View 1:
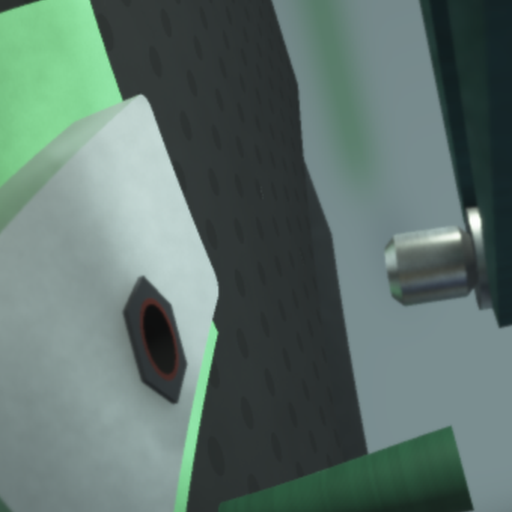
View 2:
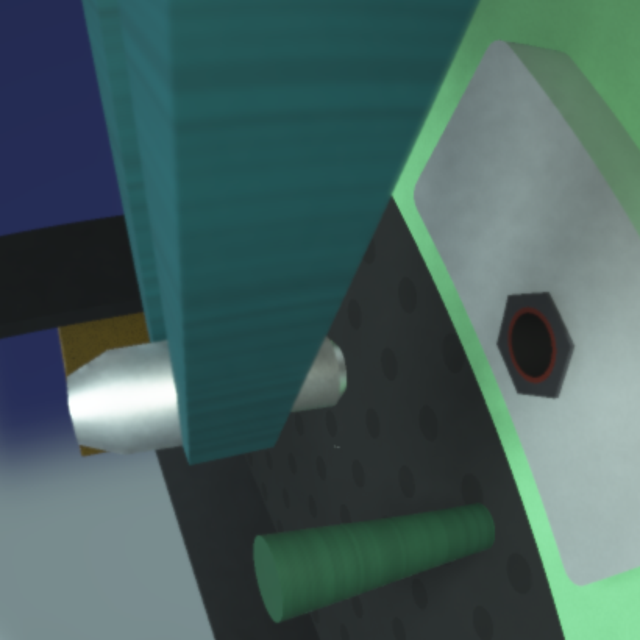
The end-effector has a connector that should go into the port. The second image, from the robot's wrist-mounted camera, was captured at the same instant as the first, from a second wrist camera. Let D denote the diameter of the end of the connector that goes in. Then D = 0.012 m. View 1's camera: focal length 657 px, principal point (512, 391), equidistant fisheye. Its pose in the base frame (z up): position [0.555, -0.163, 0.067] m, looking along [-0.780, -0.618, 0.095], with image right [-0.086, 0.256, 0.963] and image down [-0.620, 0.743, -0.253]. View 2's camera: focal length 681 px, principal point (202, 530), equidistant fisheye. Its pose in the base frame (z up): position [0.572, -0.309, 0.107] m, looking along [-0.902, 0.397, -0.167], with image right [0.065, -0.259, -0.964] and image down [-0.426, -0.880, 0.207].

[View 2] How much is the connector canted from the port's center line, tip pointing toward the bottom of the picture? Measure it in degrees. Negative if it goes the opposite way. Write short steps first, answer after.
Tip at (338, 369)
30 mm back along its center line: (158, 395)
If it were straight, that would be at (160, 398)
The difference has a component of 3.2 px toward the top of the picture
At about 6.32 px/mm, that's 3.2 / 6.32 = 0.5 mm
Its tail end leans asin(0.5 / 30) = 1° that way, so its tip points toward the bottom of the picture
So: 1
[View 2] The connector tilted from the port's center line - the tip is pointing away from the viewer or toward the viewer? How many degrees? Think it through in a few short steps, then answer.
If it were straight, the connector would be seen about 67° from end-on
It's seen about 72° from end-on
Its tail end leans 72 - 67 = 5° away from the viewer, so its tip points toward the viewer
So: toward, 5 degrees
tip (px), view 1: (388, 272)
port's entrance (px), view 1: (159, 339)
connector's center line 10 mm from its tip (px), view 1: (448, 263)
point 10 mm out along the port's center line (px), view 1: (210, 323)
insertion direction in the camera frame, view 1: [-0.96, 0.25, -0.09]
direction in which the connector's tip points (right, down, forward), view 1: [-0.98, 0.16, -0.10]
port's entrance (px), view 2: (531, 345)
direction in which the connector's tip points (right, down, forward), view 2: [0.98, -0.17, 0.08]
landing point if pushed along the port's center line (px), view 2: (531, 344)
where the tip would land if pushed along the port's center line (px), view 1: (159, 339)
